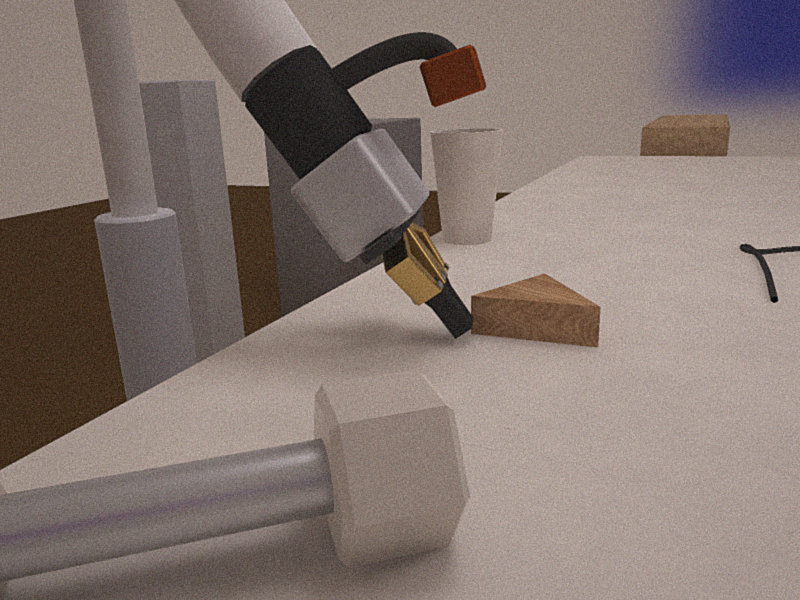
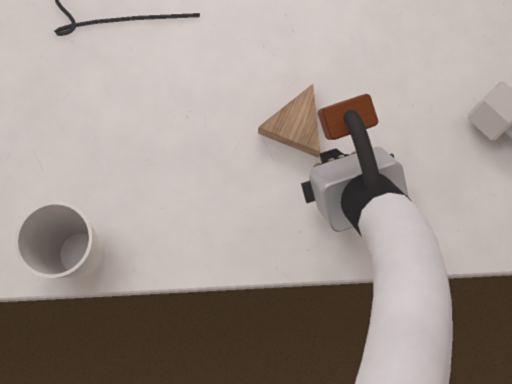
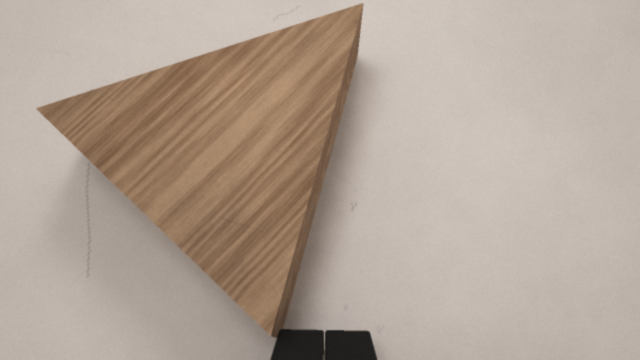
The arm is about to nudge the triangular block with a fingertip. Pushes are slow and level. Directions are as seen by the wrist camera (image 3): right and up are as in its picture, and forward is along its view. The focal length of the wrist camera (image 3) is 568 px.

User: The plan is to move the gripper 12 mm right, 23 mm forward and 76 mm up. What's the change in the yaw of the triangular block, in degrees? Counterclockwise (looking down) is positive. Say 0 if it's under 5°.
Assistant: 0
